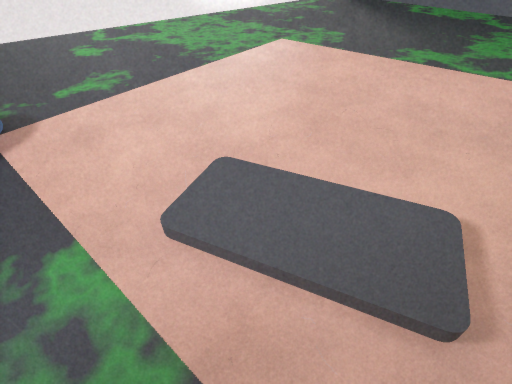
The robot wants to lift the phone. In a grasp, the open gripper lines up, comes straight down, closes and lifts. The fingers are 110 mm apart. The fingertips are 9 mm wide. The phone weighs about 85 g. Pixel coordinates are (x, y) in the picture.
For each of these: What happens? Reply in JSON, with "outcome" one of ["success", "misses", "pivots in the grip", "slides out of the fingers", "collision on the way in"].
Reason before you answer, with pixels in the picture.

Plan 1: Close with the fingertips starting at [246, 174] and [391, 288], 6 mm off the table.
Way in: a finger hits the phone at [251, 168].
Answer: {"outcome": "collision on the way in"}
